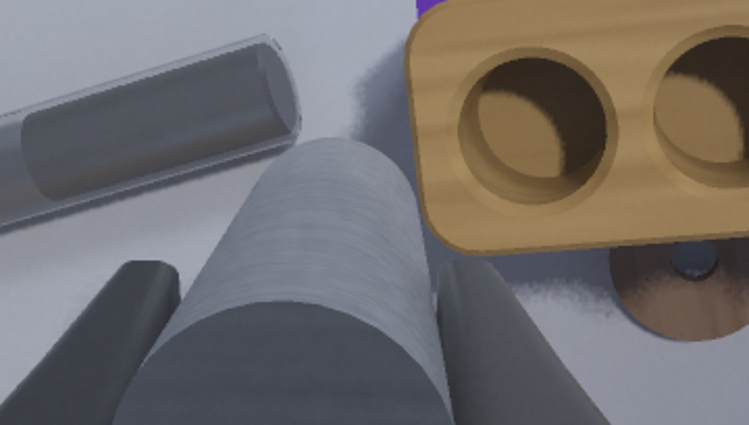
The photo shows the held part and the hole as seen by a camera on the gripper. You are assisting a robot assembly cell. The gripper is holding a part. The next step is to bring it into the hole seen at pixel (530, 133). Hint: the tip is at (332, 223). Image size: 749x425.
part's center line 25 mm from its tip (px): (323, 272)
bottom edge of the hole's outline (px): (529, 207)
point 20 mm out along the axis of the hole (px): (518, 152)
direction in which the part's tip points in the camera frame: [0.01, -0.14, 0.99]
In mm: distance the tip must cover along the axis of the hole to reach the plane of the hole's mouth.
Hard to tell from nearly end-on: about 60 to 82 mm. A look from the side would settle it.
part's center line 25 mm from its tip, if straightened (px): (267, 279)
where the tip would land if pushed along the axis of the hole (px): (438, 131)
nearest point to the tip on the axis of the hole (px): (469, 227)
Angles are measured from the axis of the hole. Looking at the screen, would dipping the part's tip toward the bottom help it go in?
No
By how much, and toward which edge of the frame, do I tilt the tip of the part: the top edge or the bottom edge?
2° toward the top edge
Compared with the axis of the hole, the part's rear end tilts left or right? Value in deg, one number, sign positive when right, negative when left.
11
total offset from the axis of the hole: 13.6 mm
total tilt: 11 degrees
